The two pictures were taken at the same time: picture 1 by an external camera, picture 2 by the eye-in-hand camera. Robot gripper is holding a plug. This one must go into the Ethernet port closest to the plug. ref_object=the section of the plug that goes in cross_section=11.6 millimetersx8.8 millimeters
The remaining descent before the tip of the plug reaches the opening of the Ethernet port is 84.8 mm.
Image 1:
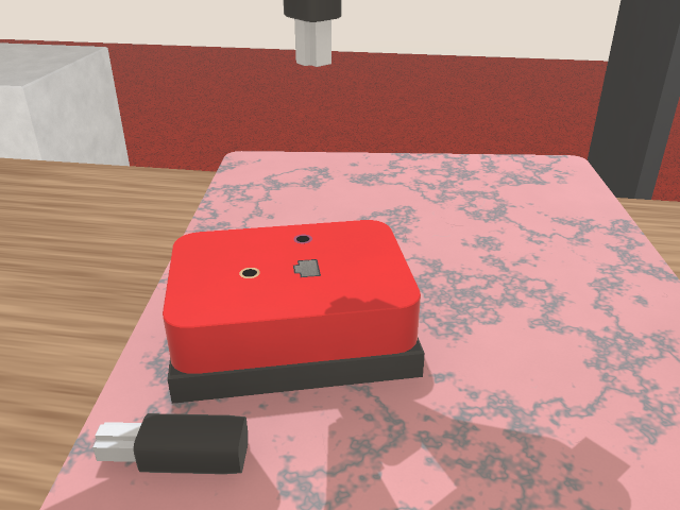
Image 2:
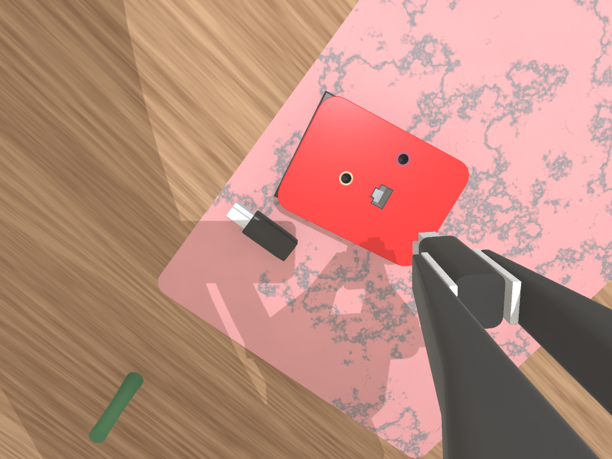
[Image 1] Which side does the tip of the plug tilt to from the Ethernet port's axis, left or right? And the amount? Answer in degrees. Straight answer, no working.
0°
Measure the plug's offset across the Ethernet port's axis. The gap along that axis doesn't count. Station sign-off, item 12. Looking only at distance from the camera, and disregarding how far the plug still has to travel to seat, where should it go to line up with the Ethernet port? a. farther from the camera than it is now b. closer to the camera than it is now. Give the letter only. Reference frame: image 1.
a
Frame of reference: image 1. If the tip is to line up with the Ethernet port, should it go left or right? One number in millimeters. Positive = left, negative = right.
4.0
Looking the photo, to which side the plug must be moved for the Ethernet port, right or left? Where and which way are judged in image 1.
Left
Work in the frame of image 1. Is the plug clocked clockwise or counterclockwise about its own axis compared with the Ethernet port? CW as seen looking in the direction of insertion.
counterclockwise
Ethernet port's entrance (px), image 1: (308, 268)
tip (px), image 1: (313, 62)
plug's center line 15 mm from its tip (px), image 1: (312, 16)
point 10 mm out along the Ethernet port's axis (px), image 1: (308, 247)
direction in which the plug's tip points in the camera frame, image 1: [0.00, 0.86, 0.51]
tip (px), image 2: (426, 245)
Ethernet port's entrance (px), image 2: (381, 196)
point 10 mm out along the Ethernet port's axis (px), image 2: (385, 200)
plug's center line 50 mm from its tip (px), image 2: (478, 301)
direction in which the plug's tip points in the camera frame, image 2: [0.00, -0.27, 0.96]
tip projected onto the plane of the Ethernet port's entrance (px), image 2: (385, 202)
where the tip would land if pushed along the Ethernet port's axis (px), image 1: (318, 270)
